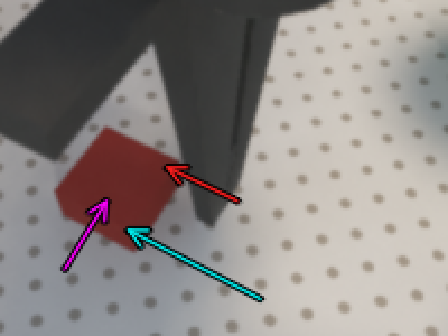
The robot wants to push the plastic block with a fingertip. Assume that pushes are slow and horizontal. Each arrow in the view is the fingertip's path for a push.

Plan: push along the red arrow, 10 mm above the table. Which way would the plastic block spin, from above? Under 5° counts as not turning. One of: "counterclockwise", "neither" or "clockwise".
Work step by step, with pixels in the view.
The push goes from [237, 201] to [167, 167].
In the view, it goes mostly left.
The center of mass is at [119, 188]. Projected to the push's height, it's at [118, 184].
The push's line passes above the center of mass.
Pushing left, above the center of mass, turns it counterclockwise.
Answer: counterclockwise
